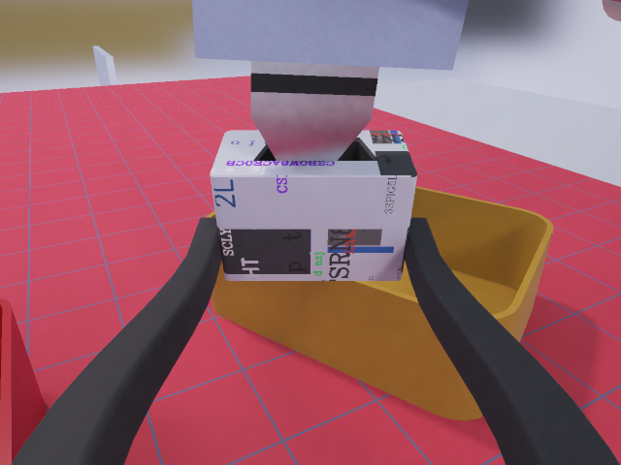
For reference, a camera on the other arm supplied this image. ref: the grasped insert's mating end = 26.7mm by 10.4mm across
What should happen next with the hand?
Swing the grasped insert's tail end 5 degrees left and 4 degrees to the near side, pivoting on its tip. Twist it 9 degrees clockwise, as seen from its tail end. Move the grasped insert 0.0026 m right and 0.0073 m to the far side. Then guide it straight in.

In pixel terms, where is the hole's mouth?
(315, 148)

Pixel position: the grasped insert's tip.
(305, 156)

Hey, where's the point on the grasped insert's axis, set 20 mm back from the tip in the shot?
(311, 70)

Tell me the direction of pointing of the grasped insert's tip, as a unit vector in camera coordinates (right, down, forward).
[-0.08, 0.85, 0.53]

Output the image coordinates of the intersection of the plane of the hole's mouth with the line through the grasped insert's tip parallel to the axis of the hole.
(305, 161)

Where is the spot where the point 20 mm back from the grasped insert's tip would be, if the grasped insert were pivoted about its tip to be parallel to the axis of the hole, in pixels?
(304, 71)

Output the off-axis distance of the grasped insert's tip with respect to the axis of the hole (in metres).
0.0078 m
